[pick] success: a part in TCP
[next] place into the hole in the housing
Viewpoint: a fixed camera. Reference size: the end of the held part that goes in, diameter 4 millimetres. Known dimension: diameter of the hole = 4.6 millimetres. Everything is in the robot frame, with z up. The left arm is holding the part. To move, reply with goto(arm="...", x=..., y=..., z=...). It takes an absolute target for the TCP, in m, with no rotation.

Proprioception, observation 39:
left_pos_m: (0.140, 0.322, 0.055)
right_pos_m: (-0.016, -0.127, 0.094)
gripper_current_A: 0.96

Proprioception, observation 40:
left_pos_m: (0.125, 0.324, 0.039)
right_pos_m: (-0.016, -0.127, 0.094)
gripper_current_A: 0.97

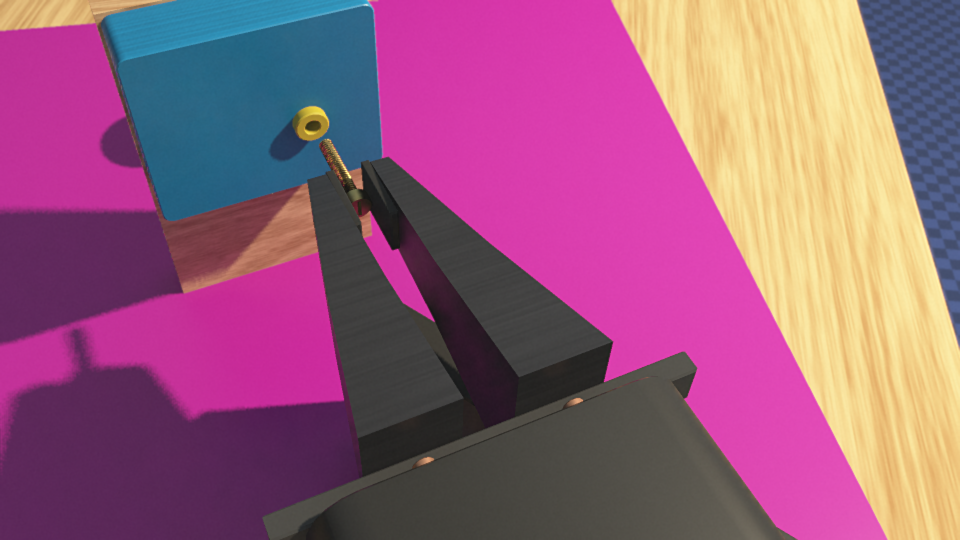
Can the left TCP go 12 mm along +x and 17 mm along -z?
goto(arm="left", x=0.137, y=0.324, z=0.022)
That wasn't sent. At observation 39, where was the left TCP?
(0.140, 0.322, 0.055)
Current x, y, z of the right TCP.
(-0.016, -0.127, 0.094)
